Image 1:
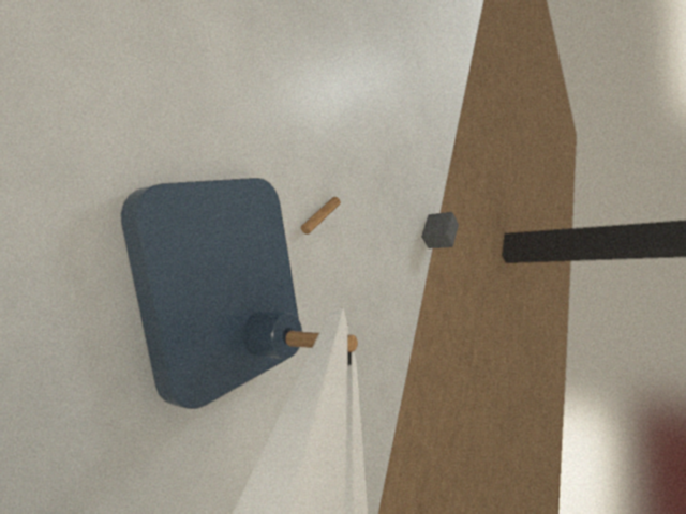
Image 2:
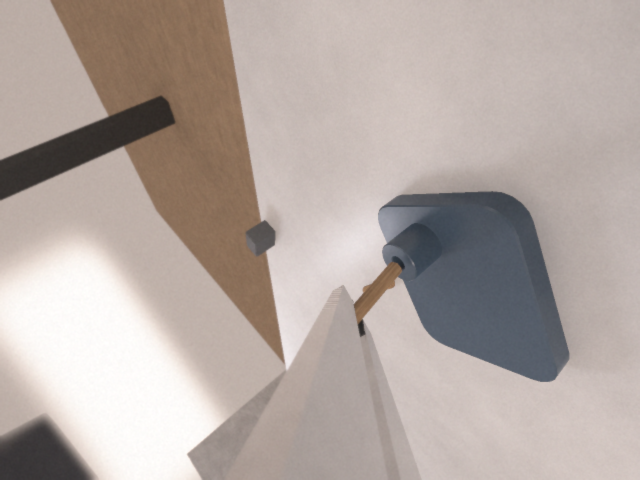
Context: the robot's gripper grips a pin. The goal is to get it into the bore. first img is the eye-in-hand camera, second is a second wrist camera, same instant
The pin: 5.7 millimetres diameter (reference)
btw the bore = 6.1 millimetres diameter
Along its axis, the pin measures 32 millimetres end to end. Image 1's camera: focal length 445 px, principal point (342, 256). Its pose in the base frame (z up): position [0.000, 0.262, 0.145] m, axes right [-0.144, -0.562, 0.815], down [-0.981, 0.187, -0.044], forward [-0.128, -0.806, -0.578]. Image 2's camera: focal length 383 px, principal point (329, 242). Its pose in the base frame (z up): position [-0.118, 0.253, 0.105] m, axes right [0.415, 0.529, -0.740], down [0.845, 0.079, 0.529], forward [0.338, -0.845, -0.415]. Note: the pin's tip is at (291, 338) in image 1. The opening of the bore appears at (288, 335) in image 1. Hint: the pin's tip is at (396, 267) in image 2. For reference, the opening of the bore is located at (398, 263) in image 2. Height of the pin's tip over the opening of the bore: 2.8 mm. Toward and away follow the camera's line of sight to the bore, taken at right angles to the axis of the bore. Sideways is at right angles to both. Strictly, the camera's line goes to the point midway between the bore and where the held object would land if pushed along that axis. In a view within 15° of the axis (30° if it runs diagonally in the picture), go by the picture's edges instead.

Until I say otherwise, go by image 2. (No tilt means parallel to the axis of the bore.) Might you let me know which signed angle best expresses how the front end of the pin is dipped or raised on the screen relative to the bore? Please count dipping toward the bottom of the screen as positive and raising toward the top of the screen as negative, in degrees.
-8°

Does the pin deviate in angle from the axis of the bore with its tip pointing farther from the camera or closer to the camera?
Farther

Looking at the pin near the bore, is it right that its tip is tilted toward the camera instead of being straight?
No

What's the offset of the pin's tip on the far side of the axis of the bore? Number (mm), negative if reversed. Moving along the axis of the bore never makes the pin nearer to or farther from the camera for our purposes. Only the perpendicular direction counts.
-2

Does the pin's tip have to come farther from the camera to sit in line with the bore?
Yes
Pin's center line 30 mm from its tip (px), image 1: (347, 343)
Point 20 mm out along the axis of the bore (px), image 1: (329, 339)
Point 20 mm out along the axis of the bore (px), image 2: (362, 292)
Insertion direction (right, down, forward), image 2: [0.74, -0.53, 0.41]
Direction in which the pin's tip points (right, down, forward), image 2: [0.62, -0.59, 0.51]
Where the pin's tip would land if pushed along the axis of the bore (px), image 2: (400, 263)
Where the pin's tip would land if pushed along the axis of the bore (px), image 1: (285, 338)
